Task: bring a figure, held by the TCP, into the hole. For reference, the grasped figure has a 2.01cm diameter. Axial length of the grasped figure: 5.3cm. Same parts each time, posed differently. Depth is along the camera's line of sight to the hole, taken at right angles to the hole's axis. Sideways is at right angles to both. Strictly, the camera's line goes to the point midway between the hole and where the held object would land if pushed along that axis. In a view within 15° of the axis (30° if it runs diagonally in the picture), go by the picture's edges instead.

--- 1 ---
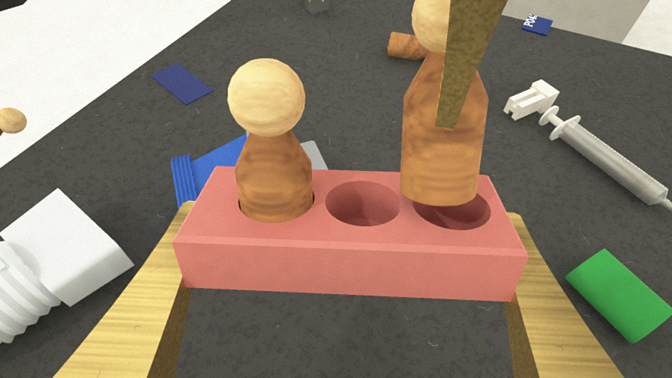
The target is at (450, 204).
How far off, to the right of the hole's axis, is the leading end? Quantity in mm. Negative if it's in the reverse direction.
-4.3
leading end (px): (437, 191)
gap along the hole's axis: 3.8 mm

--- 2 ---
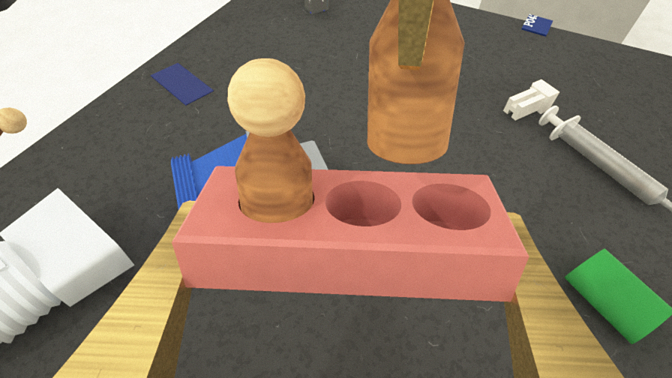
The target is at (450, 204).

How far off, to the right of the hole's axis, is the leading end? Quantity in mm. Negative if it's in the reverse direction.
-13.8
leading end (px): (406, 144)
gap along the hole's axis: 17.6 mm

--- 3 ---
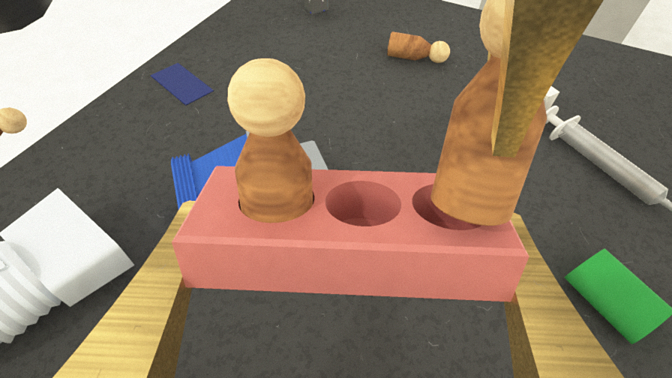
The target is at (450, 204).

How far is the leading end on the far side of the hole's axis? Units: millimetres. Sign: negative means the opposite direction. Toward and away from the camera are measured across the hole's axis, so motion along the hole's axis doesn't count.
-5.1

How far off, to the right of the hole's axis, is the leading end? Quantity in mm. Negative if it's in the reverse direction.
4.7
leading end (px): (469, 206)
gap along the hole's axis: 4.6 mm

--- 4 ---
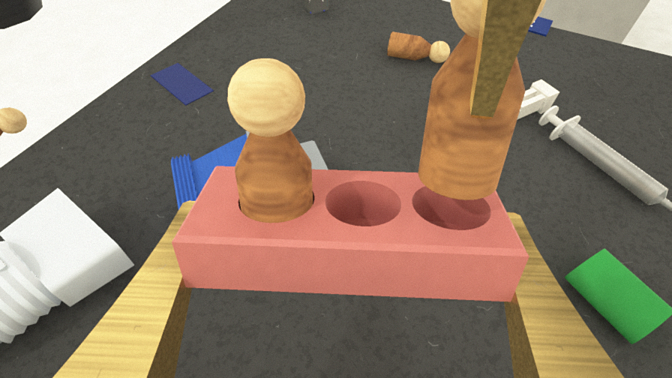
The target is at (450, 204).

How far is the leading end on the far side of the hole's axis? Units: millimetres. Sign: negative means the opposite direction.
0.0

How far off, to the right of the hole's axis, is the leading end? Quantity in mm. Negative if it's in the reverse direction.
0.0
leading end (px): (456, 178)
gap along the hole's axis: 8.7 mm

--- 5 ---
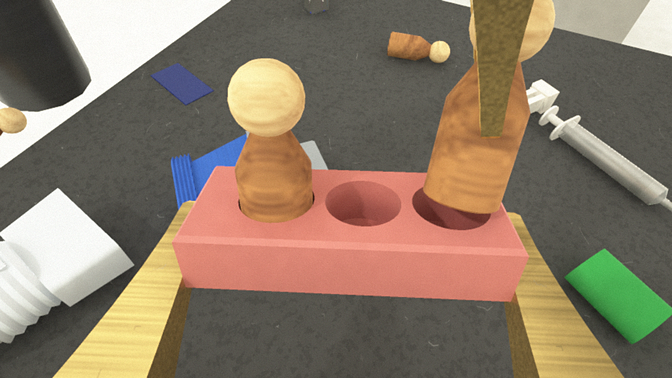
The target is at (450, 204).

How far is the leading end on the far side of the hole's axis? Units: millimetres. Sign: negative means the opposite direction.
-0.6

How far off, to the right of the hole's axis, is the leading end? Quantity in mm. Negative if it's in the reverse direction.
1.9
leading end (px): (459, 198)
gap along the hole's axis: 3.0 mm

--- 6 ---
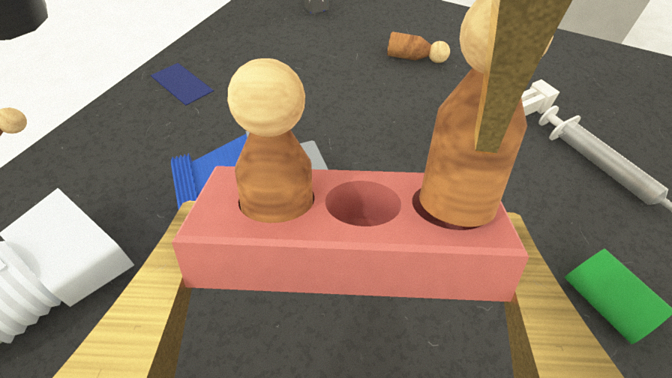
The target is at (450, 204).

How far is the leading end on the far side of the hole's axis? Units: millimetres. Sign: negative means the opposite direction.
-1.4

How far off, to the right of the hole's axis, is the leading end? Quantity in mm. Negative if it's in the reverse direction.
1.4
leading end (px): (456, 204)
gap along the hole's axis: 1.5 mm

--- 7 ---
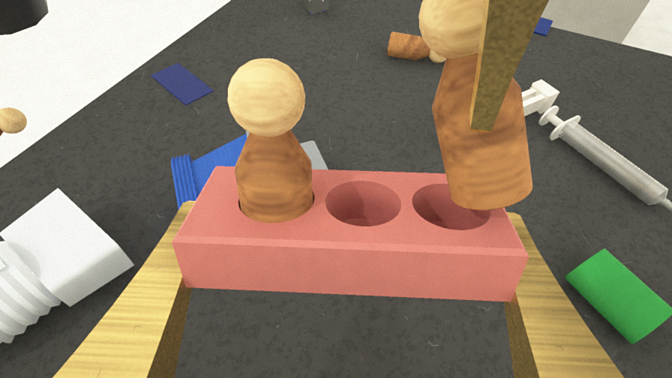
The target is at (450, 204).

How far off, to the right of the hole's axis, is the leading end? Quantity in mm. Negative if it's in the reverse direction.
8.8
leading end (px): (490, 191)
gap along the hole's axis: 6.2 mm

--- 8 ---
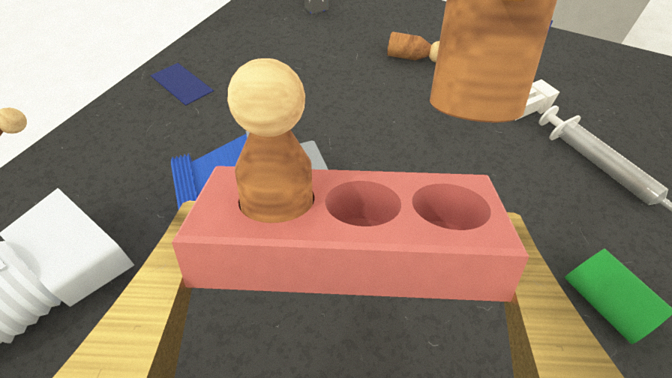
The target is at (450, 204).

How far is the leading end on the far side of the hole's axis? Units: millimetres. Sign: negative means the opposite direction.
-3.7

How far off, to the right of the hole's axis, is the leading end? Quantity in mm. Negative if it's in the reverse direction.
0.5
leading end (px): (475, 107)
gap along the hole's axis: 30.0 mm
